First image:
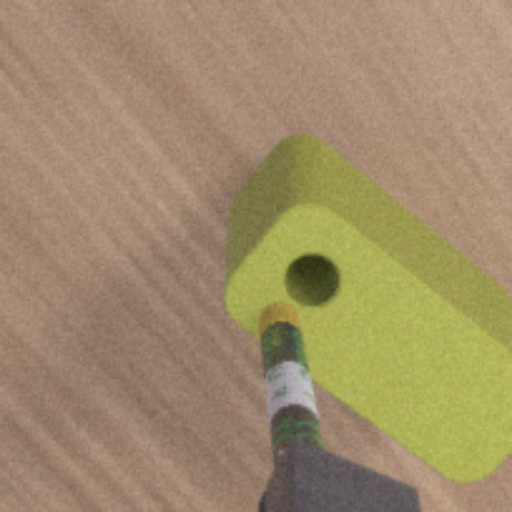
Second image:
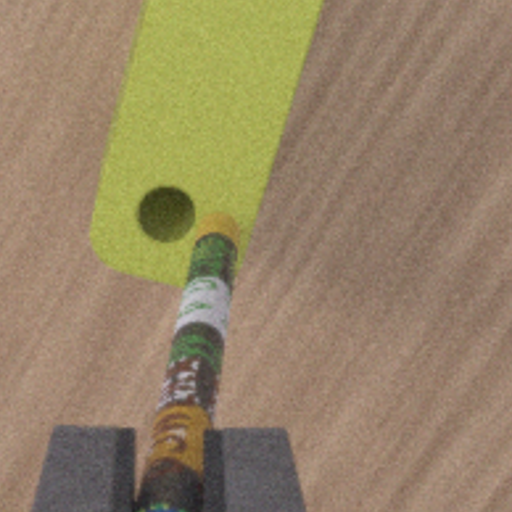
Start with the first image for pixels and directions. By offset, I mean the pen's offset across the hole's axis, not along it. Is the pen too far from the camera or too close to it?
Too far from the camera, by 6.6 mm.
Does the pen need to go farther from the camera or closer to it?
Closer to the camera, by 6.6 mm.
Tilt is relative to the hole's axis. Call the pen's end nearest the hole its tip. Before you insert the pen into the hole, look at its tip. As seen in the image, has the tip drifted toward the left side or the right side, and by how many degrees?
The left side, 2 degrees
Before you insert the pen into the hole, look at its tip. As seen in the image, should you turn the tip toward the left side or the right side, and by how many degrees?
The right side, 2 degrees
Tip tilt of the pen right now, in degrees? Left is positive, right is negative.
+2°
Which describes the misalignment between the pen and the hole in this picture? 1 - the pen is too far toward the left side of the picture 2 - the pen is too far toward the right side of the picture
1
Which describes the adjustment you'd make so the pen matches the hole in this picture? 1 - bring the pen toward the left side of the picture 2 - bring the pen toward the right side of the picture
2
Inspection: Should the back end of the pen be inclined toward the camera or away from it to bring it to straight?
The back end should be inclined 4° away from the camera.
